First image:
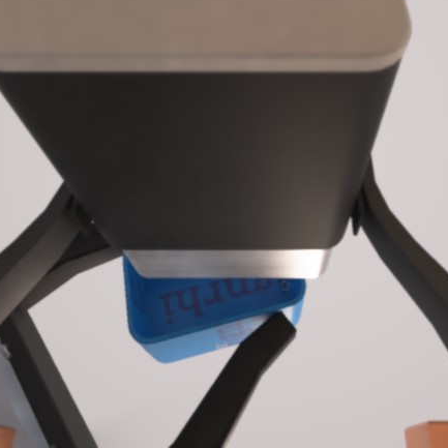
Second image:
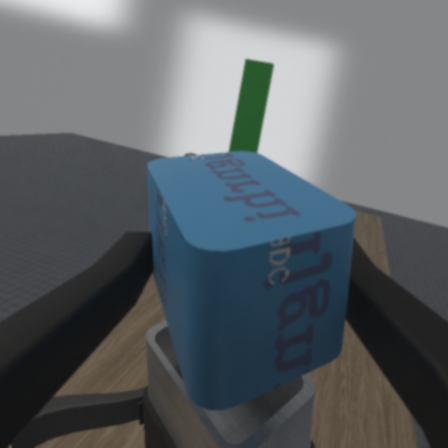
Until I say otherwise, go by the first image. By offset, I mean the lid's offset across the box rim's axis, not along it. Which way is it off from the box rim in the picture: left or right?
Left
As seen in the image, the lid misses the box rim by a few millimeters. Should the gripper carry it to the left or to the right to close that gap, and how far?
To the right, 9.4 mm
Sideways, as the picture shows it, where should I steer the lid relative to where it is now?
Further right
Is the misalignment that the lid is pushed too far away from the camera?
No
